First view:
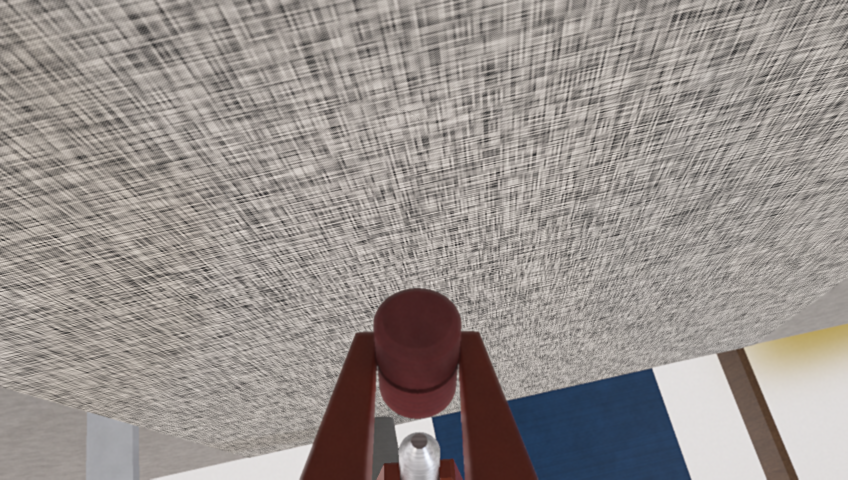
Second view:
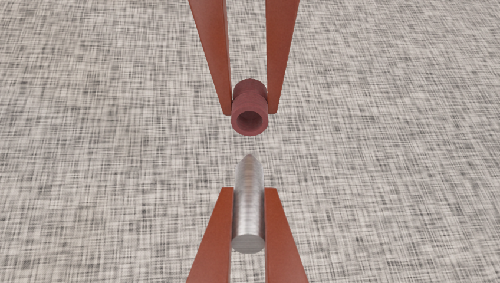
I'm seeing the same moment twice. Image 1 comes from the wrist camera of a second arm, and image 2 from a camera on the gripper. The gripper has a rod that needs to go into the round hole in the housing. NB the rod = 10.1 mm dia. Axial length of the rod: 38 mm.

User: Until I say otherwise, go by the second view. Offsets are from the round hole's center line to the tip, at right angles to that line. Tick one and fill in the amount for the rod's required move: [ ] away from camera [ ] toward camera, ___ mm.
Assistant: Away from camera, 1.8 mm
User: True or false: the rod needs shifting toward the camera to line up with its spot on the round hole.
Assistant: False
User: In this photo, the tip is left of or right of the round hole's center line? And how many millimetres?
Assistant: right, 0.2 mm
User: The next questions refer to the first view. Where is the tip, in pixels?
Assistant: x=419, y=441
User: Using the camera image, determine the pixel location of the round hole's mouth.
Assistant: x=417, y=382
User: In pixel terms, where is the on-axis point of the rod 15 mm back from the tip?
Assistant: x=419, y=465
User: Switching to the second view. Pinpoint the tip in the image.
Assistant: x=249, y=158
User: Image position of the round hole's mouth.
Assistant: x=249, y=121
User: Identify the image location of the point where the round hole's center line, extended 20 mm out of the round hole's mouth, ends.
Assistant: x=249, y=152
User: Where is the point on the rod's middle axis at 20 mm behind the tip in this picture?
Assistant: x=248, y=198
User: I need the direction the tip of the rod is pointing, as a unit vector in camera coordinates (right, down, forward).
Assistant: [0.01, -0.64, 0.77]
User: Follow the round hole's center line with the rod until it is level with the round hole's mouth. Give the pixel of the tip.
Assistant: x=250, y=118
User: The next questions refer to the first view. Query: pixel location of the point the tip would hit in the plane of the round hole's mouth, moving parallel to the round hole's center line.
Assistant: x=419, y=390
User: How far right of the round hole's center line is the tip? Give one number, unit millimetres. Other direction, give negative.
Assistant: +0.3
